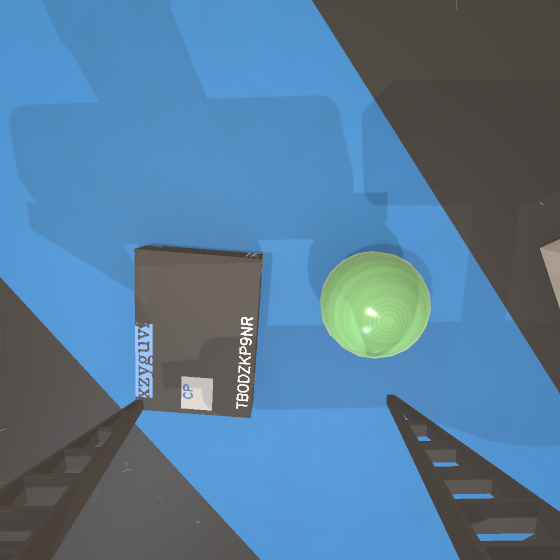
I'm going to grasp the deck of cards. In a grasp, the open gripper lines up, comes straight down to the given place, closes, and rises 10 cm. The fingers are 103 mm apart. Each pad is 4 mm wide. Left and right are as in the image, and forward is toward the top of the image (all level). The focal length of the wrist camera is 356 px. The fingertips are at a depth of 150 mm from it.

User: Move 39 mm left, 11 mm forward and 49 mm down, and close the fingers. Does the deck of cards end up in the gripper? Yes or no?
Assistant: Yes

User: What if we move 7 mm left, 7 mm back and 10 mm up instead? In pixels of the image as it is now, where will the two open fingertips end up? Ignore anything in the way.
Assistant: [118, 434] and [375, 429]

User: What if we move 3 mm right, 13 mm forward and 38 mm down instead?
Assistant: [175, 341] and [373, 337]
